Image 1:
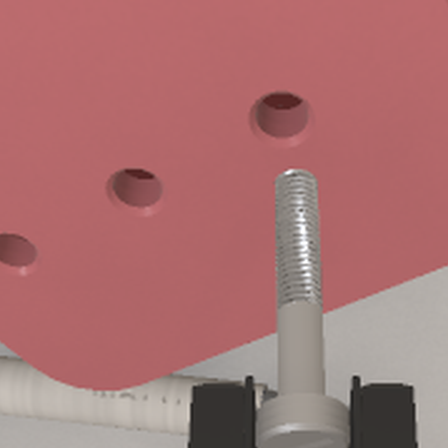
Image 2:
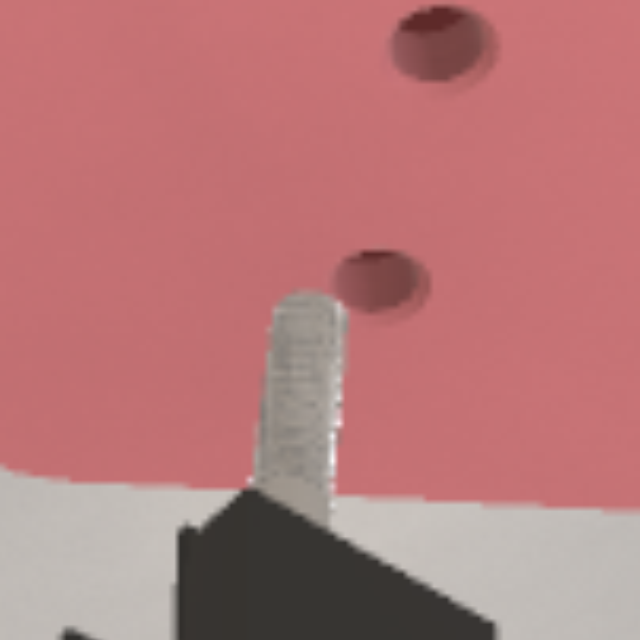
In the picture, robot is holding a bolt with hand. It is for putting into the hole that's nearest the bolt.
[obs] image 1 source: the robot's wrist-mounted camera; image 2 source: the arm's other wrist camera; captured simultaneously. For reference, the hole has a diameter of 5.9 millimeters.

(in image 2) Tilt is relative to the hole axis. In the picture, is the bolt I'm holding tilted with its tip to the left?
No
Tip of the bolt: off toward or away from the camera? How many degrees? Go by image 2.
Away, 6°
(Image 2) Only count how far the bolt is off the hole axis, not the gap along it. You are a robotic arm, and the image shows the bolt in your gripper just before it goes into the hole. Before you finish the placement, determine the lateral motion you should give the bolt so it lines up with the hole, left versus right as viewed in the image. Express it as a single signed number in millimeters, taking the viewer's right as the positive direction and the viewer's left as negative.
+4.6 mm
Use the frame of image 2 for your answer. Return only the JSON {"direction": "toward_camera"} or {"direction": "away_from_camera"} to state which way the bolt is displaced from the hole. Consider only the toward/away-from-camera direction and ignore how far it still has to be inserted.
{"direction": "toward_camera"}
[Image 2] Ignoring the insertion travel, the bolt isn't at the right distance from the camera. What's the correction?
Move it farther from the camera.
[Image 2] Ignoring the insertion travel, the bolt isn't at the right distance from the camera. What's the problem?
It's too close to the camera.
